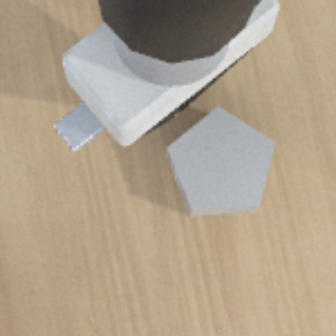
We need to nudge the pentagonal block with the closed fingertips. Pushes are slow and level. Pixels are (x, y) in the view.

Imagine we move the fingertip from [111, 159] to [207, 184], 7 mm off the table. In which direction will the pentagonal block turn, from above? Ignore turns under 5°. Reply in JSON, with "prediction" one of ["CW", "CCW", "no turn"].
{"prediction": "CCW"}
